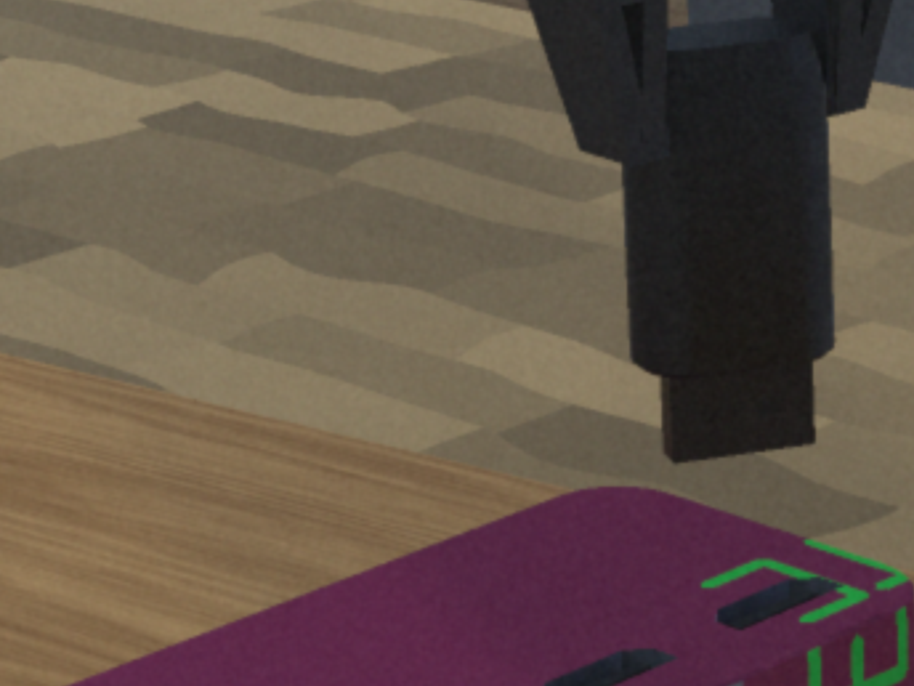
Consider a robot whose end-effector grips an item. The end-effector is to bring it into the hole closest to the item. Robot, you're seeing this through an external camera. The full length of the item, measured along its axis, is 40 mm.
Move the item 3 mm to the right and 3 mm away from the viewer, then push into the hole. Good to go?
Not yet. Twist the item 27 deg anticlockwise, as seen from its top. Then make that move, and guide it straight in.
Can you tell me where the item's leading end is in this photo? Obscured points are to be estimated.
(736, 447)
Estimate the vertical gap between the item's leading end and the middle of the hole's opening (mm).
17
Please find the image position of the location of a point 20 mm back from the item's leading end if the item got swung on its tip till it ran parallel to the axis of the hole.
(728, 242)
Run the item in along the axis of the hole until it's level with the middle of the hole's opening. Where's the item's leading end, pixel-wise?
(742, 612)
